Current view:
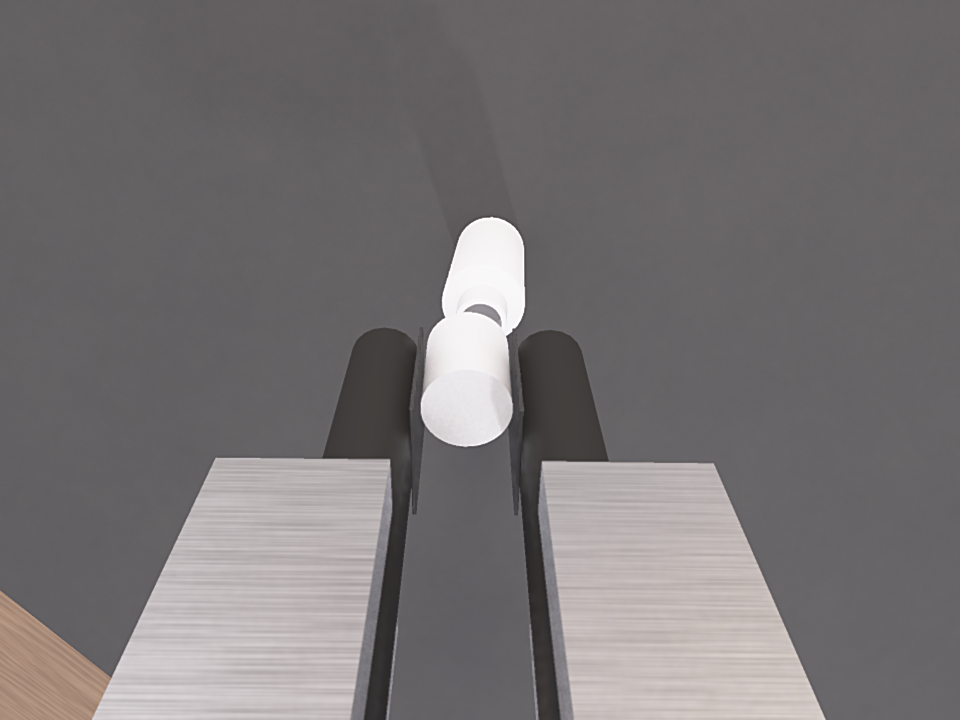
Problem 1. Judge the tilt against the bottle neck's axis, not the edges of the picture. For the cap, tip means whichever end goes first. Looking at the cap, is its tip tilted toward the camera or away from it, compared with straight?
toward
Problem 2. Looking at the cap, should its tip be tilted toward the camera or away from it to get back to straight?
away
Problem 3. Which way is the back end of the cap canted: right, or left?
It's canted right.
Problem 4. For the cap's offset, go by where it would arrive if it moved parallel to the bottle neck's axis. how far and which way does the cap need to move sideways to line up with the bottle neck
2.1 mm right
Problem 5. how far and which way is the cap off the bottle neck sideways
2.1 mm left
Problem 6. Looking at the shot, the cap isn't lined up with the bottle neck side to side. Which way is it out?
Left
